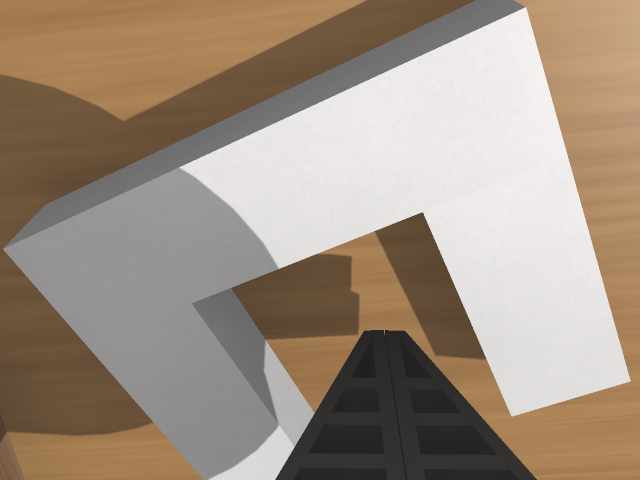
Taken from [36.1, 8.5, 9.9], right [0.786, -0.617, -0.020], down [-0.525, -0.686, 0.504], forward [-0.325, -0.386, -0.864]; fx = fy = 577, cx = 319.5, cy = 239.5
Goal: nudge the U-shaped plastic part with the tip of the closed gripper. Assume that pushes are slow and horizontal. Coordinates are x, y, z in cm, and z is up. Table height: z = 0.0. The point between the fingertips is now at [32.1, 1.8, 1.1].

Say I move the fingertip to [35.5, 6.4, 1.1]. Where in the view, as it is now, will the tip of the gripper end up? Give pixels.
[388, 58]

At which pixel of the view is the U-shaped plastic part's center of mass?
[322, 269]

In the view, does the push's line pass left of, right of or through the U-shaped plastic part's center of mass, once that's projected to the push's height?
Right of it

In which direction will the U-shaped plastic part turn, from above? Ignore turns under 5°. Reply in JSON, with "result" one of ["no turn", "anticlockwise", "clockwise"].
{"result": "anticlockwise"}

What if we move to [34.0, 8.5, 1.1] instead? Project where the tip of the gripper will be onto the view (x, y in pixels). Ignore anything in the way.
[220, 3]

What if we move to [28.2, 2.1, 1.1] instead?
[226, 423]

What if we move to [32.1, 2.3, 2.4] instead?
[372, 383]

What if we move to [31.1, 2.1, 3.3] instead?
[330, 455]
